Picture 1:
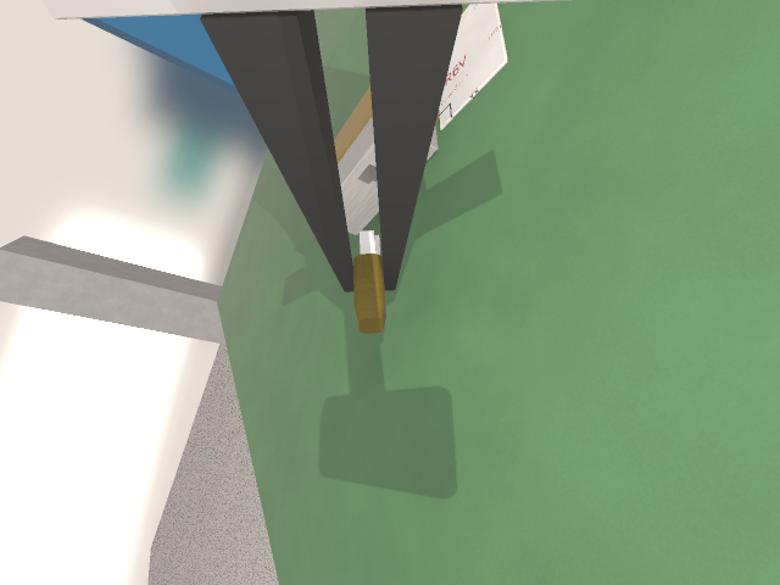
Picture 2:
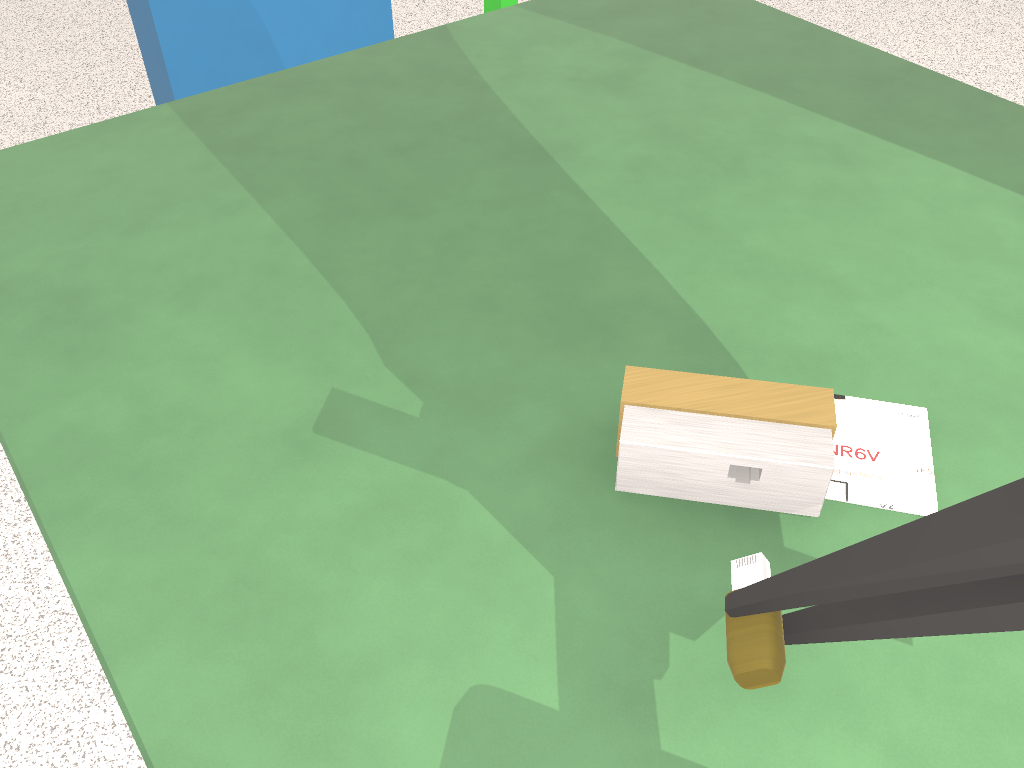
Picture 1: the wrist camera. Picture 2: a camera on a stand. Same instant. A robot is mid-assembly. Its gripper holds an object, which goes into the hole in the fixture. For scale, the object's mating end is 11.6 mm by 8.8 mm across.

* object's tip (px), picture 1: (367, 238)
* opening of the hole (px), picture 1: (369, 174)
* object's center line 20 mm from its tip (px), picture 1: (368, 273)
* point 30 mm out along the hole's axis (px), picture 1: (369, 218)
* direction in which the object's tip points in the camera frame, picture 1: [-0.06, -0.84, 0.53]
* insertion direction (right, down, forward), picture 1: [-0.03, -0.86, 0.50]
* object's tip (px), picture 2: (750, 561)
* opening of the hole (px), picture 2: (744, 472)
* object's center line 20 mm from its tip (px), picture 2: (753, 609)
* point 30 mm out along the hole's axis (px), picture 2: (744, 533)
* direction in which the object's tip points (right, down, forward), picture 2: [0.13, -0.67, 0.73]
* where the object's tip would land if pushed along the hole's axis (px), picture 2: (749, 469)
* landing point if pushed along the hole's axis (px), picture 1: (367, 170)

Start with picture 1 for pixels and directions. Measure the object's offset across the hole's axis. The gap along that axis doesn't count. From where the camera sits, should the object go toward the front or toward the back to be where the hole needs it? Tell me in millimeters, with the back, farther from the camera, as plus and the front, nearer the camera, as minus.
+2.5 mm

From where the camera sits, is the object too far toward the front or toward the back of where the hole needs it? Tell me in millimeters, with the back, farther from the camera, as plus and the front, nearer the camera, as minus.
-2.5 mm

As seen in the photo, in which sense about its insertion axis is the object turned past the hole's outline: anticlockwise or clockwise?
anticlockwise

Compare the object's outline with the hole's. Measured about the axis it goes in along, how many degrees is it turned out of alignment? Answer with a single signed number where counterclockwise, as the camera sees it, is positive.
+35 degrees

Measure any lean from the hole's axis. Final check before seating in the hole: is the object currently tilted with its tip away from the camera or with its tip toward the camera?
It is tilted with its tip 2° away from the camera.

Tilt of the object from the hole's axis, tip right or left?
left

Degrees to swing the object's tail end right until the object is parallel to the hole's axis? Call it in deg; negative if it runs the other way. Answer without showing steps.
-2
